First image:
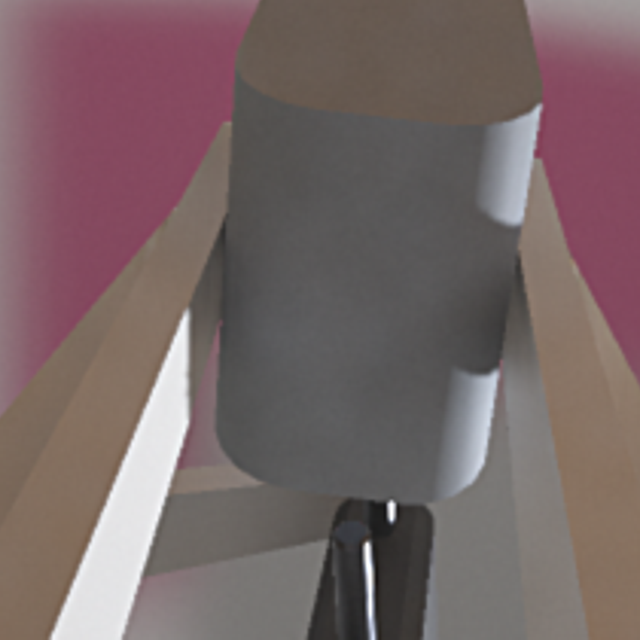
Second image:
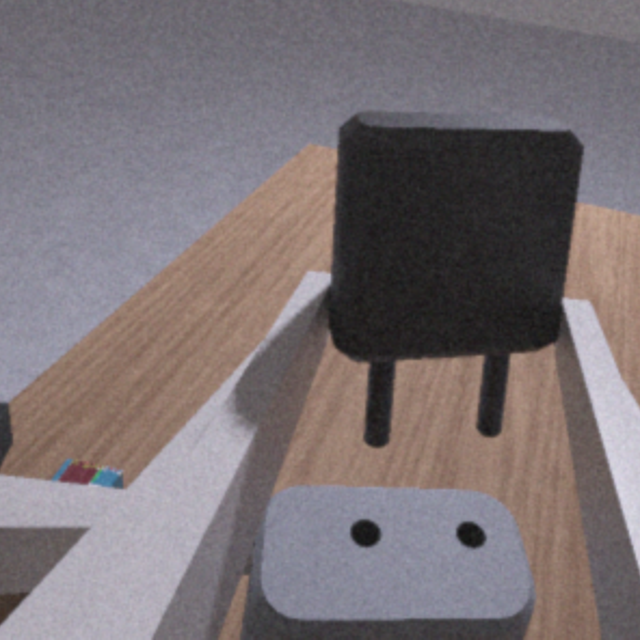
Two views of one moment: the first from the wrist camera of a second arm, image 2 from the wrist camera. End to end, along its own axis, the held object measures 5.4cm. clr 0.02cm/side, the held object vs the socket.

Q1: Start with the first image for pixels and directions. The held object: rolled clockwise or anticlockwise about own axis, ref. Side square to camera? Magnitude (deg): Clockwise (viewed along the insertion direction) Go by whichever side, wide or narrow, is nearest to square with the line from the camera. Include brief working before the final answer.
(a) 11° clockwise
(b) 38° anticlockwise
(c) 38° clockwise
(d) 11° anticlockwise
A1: Across its tip, its midline runs from (347, 468) to (380, 471)
Square to the camera, that would run from (346, 471) to (380, 469)
So it's rolled about 11° anticlockwise
Answer: d

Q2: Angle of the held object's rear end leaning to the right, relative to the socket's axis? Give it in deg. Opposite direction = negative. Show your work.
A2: Tip at (363, 470)
20 mm back along its center line: (369, 606)
If it were straight, that would be at (350, 591)
The difference has a component of 21.4 px to the right
At about 7.84 px/mm, that's 21.4 / 7.84 = 2.7 mm
Its rear end leans asin(2.7 / 20) = 8° that way, so its tip points to the left
Answer: 8

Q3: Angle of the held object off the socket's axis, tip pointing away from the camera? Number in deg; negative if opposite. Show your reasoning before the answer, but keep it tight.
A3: Tip at (363, 470)
20 mm back along its center line: (369, 606)
If it were straight, that would be at (350, 591)
The difference has a component of 12.9 px nearer to the camera
At about 7.42 px/mm, that's 12.9 / 7.42 = 1.7 mm
Its rear end leans asin(1.7 / 20) = 5° that way, so its tip points further from the camera
Answer: 5

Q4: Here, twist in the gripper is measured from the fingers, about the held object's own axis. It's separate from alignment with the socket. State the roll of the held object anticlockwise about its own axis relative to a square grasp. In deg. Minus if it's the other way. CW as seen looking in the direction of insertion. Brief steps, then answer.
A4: Across its tip, its midline runs from (347, 468) to (380, 471)
Square in the fingers, that would run from (347, 472) to (380, 467)
So it's rolled about 18° anticlockwise
Answer: 18

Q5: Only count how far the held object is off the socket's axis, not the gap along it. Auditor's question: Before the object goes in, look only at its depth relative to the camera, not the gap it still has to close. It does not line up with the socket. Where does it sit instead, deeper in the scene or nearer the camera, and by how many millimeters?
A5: Nearer the camera, 1.9 mm

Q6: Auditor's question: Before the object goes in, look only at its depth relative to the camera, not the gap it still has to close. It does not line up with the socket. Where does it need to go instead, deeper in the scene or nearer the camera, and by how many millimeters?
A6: Deeper in the scene, 1.9 mm

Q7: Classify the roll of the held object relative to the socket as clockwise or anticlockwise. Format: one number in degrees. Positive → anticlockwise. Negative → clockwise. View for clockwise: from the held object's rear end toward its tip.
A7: 5

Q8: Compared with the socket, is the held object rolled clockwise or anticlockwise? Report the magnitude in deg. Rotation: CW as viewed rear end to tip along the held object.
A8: anticlockwise, 5°
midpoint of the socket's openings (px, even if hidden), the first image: (386, 305)
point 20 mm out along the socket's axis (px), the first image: (371, 439)
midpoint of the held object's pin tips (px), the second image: (433, 436)
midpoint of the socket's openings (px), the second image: (419, 534)
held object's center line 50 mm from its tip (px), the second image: (461, 143)
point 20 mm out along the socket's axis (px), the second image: (441, 447)
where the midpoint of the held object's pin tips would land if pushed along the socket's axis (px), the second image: (408, 536)
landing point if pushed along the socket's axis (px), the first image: (381, 316)
